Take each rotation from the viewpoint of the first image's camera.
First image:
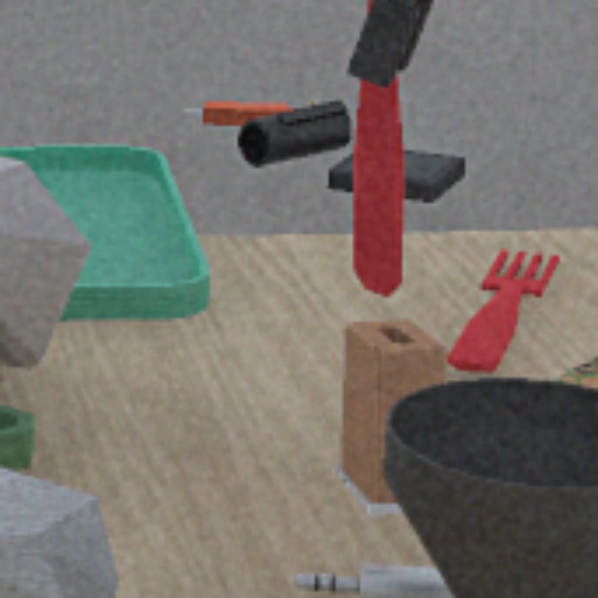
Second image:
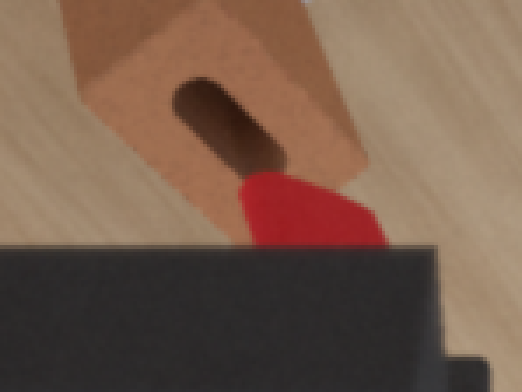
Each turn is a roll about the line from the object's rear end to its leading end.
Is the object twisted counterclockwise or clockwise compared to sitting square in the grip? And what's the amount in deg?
31° clockwise
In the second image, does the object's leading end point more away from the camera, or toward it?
Away
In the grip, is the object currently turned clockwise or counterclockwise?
Clockwise
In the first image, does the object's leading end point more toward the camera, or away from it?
Away
